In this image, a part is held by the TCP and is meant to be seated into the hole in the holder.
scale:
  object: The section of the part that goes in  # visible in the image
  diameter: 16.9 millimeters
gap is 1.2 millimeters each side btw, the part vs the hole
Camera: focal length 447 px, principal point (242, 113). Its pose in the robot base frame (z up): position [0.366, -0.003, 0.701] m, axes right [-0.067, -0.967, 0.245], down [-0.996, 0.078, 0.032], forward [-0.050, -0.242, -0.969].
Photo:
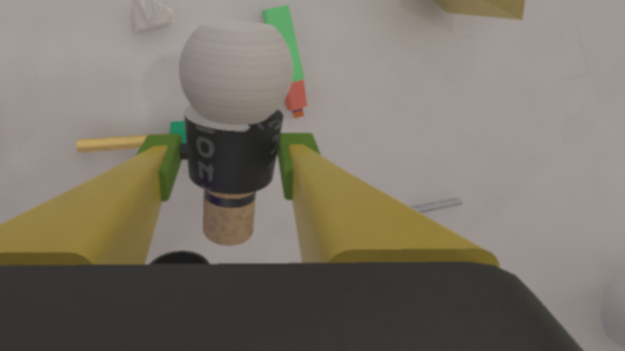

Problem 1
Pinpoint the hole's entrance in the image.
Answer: (178, 270)

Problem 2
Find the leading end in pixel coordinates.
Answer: (227, 231)

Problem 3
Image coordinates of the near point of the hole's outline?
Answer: (177, 290)

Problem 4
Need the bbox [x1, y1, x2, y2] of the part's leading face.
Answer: [203, 218, 251, 245]

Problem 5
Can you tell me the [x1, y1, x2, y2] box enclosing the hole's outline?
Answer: [148, 252, 207, 290]

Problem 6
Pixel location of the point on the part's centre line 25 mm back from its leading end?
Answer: (231, 163)

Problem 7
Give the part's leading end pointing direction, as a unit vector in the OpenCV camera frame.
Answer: [-0.05, 0.95, 0.32]

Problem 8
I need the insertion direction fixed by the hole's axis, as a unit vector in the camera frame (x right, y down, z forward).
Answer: [0.00, 0.95, 0.32]

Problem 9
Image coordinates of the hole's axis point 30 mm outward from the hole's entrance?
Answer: (174, 189)

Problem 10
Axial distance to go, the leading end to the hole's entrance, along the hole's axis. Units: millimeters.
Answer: 11.8 mm

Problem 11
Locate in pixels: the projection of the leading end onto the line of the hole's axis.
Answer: (176, 239)

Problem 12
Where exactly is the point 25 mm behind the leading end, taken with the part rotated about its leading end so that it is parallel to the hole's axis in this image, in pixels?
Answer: (227, 162)

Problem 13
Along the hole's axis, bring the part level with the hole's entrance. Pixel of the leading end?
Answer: (228, 261)

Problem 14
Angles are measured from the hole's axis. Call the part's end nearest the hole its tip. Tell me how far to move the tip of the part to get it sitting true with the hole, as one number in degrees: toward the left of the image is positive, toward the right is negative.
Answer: -2.9°

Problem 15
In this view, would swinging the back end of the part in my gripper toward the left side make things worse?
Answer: No

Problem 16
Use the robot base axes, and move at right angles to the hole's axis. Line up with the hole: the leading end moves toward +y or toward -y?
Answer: +y

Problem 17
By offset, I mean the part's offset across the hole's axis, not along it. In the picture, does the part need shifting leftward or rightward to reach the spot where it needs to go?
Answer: It needs shifting leftward.

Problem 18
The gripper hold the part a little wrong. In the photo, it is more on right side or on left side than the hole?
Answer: Right side

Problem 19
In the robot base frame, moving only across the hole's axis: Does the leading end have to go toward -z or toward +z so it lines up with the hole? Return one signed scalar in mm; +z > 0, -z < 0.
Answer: 0.6

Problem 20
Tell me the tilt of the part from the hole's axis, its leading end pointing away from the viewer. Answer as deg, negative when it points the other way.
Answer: 0.5

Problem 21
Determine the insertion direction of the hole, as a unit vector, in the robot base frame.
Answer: [-0.96, 0.00, -0.28]

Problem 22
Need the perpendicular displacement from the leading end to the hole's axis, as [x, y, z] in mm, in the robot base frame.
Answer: [-0.2, 17.1, 0.6]

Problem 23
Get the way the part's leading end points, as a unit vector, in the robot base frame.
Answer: [-0.95, 0.05, -0.29]

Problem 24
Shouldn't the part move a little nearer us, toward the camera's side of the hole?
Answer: Yes

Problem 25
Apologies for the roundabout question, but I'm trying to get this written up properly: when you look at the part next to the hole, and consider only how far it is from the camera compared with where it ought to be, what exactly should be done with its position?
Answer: Move it closer to the camera

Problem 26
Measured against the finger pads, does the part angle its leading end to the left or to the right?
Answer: Left
